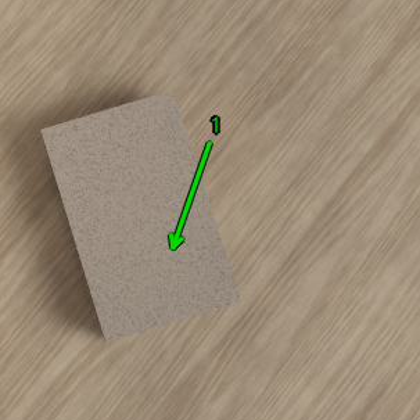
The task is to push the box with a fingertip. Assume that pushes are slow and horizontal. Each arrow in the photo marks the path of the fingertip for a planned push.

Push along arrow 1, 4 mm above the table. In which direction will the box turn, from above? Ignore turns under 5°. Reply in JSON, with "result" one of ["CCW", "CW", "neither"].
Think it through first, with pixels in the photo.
The push goes from (209, 143) to (172, 247).
In the photo, it goes mostly down.
The center of mass is at (137, 216).
The push's line passes right of the center of mass.
Pushing down, right of the center of mass, turns it clockwise.
Answer: {"result": "CW"}
